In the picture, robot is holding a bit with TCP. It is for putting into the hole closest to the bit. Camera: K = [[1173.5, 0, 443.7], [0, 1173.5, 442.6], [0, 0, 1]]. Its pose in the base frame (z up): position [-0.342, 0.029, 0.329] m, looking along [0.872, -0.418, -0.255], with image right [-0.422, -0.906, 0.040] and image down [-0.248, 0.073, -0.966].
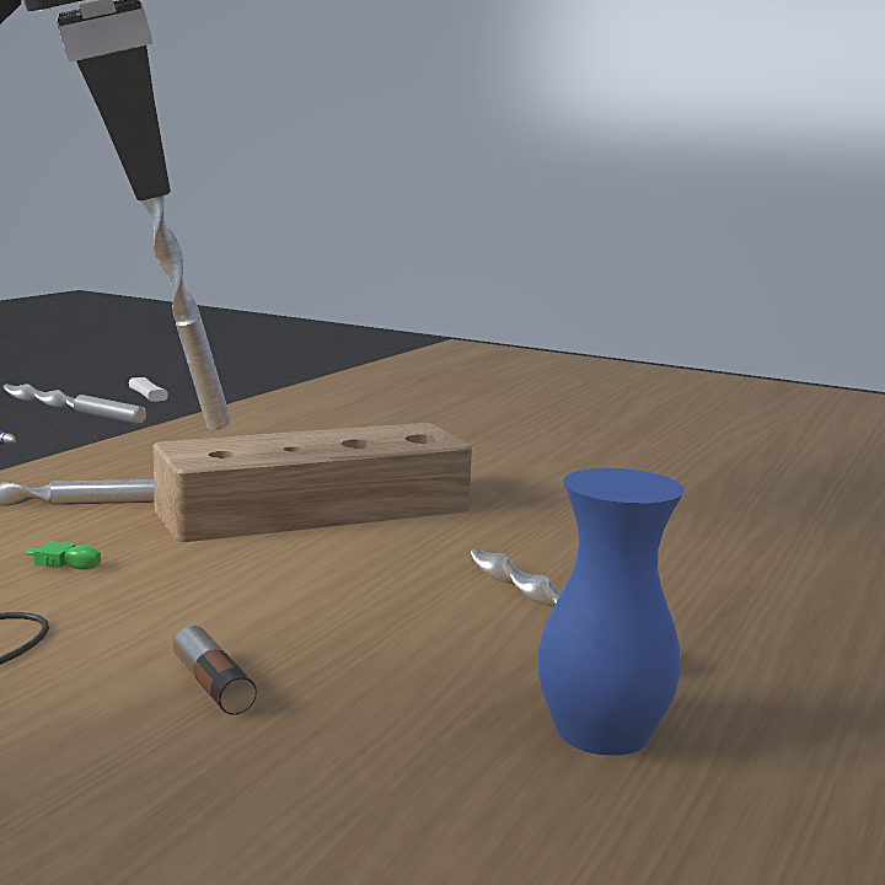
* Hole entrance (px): (222, 454)
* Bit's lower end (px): (219, 425)
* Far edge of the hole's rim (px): (222, 450)
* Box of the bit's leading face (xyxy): [209, 420, 229, 429]
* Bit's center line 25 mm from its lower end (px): (206, 381)
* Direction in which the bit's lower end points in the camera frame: [0.18, 0.88, 0.44]
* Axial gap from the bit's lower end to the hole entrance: 16 mm
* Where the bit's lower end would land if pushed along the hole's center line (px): (219, 455)
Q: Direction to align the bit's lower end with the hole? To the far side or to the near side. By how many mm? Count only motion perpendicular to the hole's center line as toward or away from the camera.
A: Hard to tell from this view: probably between 6 mm to the near side and 4 mm to the far side. I'd look again from closer, or from another side.
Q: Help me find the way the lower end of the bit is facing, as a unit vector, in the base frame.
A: [0.09, -0.28, -0.95]
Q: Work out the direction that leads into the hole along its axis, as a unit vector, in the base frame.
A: [0.00, 0.00, -1.00]
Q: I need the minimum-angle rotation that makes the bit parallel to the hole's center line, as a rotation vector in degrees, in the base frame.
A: [16, 5, 0]
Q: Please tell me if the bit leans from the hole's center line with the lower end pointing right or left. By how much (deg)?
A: 15° right
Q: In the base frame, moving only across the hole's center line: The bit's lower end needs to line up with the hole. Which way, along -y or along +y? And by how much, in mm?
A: 1 mm -y
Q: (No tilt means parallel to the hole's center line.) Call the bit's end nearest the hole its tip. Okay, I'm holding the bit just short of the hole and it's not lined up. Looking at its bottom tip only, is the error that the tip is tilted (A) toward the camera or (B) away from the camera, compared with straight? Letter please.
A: B
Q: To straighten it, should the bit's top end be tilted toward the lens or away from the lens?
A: Away from the lens, 9 degrees.
